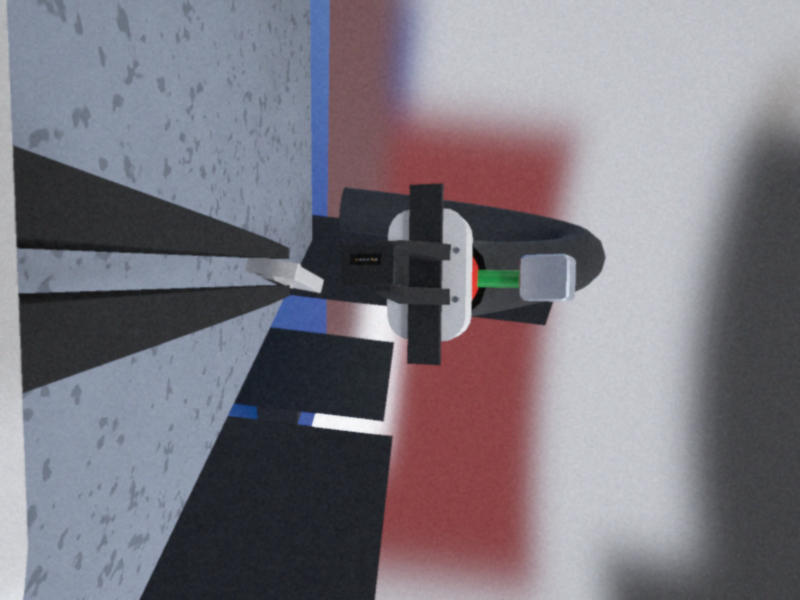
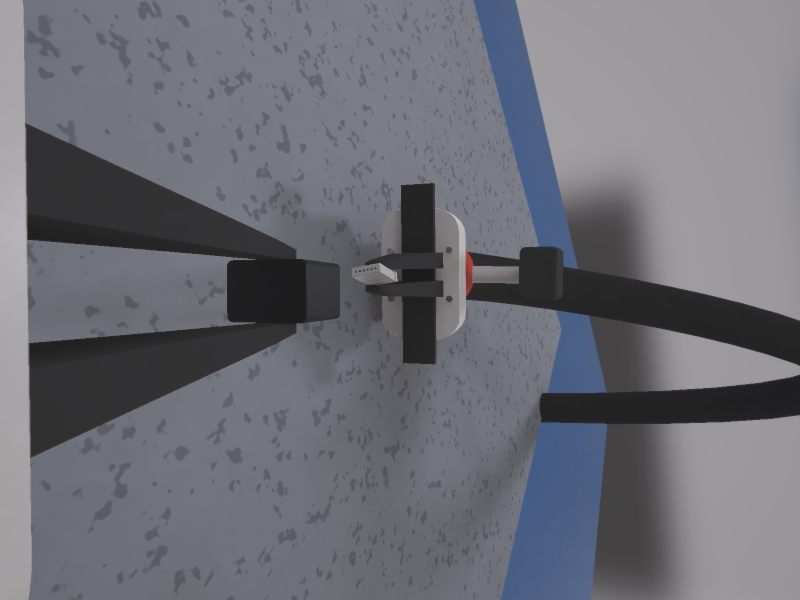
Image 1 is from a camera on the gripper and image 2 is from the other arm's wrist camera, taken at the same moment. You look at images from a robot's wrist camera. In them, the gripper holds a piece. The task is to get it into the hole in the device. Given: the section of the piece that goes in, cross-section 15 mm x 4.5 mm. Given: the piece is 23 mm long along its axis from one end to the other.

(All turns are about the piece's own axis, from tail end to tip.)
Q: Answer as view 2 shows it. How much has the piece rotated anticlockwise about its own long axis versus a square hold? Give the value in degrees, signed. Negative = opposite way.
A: 9
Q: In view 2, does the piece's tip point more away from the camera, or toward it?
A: toward
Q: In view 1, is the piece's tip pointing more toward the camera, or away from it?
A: away
